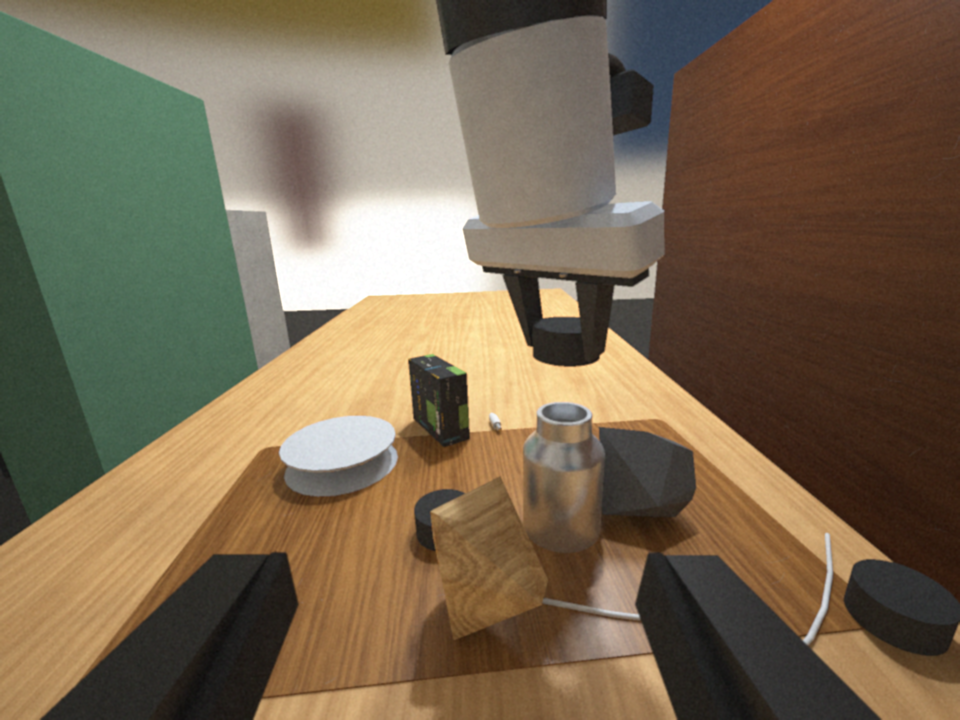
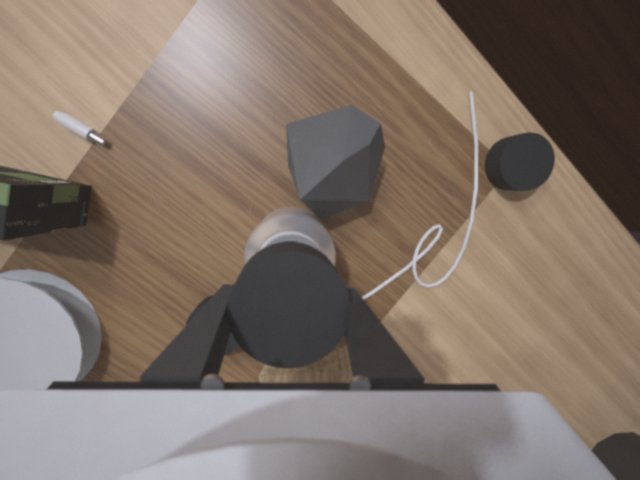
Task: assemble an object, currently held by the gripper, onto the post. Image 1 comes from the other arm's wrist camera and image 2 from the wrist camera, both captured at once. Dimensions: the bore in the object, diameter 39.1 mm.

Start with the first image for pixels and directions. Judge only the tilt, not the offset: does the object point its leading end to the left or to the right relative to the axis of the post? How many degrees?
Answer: 1° left
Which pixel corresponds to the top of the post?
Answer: (564, 412)
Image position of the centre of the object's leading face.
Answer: (565, 355)
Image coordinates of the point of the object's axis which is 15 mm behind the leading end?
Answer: (566, 333)
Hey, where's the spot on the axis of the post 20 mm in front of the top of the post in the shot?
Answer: (565, 384)
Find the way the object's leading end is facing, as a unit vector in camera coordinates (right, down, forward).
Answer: [0.02, 0.95, 0.32]
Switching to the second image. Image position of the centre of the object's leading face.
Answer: (289, 292)
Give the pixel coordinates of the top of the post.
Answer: (290, 269)
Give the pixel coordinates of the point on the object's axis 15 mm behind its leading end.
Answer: (289, 305)
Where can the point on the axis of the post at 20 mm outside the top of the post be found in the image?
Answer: (290, 279)
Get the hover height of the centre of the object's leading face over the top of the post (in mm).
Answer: 39.9
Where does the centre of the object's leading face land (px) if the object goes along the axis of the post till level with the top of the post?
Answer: (290, 269)
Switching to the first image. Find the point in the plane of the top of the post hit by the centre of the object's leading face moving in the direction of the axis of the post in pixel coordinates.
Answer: (564, 412)
